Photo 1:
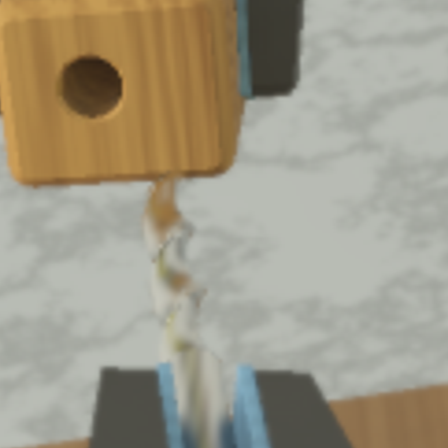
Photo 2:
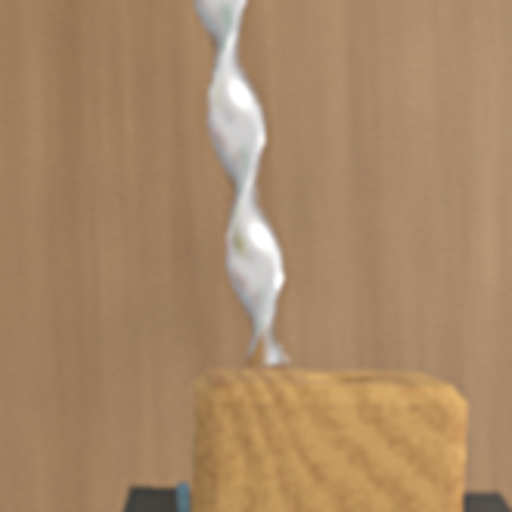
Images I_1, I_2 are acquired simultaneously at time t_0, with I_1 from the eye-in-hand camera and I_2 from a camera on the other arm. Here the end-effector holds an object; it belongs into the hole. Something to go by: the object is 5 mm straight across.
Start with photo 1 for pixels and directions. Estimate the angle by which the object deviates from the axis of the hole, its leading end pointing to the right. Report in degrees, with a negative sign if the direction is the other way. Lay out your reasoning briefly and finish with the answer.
Leading end at (163, 187)
30 mm back along its center line: (185, 334)
If it were straight, that would be at (128, 320)
The difference has a component of 58.6 px to the right
At about 11.91 px/mm, that's 58.6 / 11.91 = 4.9 mm
Its back end leans asin(4.9 / 30) = 9° that way, so its leading end points to the left
Answer: -9
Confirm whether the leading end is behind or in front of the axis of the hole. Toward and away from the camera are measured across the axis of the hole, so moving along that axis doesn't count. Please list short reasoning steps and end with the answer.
Photo 1: leading end at (163, 187), hole at (90, 89)
Photo 2: leading end at (267, 364), hole at (346, 378)
Let g be the gap along the axis, d the offset away from photo 1's camera, and s the offset to the right in photo 1
s ≈ 9.5 mm
In photo 1 it looks 6.2 mm out along the axis: 0.35 g + 0.94 d - 0.07 s = 6.2
In photo 2 it looks 1.1 mm out along the axis: 1.0 g + 0.07 d + 0.02 s = 1.1
Solving: g = 0.4 mm, d = 7.2 mm
Answer: Behind
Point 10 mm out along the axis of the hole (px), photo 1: (76, 125)
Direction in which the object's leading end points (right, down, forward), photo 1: [0.00, -0.53, 0.85]
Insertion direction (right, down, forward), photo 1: [0.16, -0.49, 0.86]
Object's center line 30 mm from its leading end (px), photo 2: (224, 35)
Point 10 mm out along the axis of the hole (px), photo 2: (350, 260)
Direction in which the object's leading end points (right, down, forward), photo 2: [0.14, 0.98, 0.11]
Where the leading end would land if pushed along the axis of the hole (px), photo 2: (267, 368)
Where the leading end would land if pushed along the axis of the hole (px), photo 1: (163, 185)
